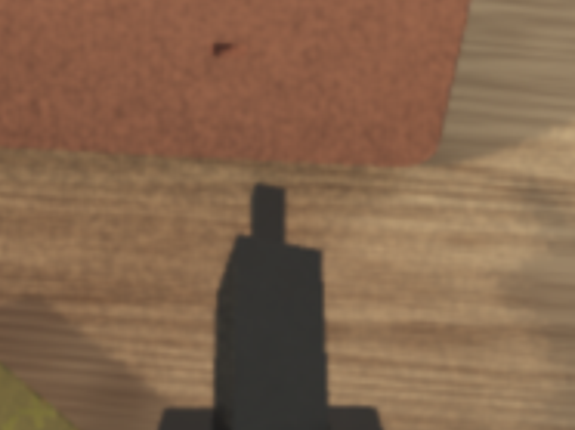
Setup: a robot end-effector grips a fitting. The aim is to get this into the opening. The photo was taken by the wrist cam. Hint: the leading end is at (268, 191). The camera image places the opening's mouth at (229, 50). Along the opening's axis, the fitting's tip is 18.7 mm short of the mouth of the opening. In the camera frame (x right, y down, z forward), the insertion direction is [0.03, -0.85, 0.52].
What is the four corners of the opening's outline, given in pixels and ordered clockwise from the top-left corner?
(212, 43), (246, 44), (246, 58), (212, 56)
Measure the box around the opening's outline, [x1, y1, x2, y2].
[212, 43, 246, 58]
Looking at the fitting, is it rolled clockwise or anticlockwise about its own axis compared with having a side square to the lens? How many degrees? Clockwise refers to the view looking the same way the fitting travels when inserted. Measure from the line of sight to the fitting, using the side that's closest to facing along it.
Unclear from this view: somewhere between 40° clockwise and 2° clockwise. I'd look again from closer, or from another side.
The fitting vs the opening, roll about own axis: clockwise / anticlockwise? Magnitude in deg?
Unclear from this view: probably between 29° clockwise and 9° anticlockwise. I'd look again from closer, or from another side.
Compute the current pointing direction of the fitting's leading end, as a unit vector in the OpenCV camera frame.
[-0.02, -0.69, 0.72]
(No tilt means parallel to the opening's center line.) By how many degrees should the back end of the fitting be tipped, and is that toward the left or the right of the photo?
2°, toward the left.
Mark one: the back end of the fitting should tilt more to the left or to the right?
left
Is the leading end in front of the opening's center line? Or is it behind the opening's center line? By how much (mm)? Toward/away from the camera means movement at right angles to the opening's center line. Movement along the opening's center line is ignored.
1.5 mm behind
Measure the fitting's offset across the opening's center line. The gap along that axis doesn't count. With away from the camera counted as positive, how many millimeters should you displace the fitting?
-1.5 mm
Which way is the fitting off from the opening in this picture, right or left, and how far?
Right, 5.4 mm
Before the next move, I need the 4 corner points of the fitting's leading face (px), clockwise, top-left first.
(255, 181), (285, 187), (281, 200), (250, 194)
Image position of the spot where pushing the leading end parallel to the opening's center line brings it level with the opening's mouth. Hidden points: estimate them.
(274, 61)
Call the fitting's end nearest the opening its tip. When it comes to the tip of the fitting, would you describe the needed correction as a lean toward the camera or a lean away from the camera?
Toward
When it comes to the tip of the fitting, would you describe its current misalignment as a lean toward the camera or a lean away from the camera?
Away
